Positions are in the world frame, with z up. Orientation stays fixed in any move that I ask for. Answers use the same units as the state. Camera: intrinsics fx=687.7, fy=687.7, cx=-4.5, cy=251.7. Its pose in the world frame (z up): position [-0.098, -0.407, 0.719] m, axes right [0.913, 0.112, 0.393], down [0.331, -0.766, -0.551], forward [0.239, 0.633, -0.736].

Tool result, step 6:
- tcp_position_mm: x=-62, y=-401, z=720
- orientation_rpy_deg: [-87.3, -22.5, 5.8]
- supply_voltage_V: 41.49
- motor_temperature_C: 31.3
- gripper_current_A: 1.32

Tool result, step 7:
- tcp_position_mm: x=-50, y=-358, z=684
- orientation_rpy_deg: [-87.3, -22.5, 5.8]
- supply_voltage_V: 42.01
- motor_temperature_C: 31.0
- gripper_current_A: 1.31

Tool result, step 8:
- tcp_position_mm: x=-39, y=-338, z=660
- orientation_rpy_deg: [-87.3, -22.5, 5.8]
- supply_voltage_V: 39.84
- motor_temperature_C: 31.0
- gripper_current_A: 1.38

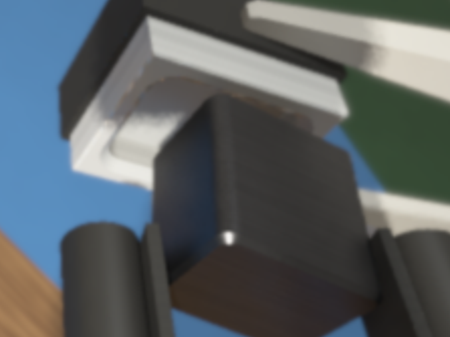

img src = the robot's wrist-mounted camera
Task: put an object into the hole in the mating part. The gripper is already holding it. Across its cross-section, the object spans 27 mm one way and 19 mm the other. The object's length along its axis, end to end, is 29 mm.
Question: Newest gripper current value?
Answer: 1.38 A
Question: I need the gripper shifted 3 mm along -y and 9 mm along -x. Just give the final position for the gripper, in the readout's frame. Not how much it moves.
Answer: x=-48, y=-341, z=660
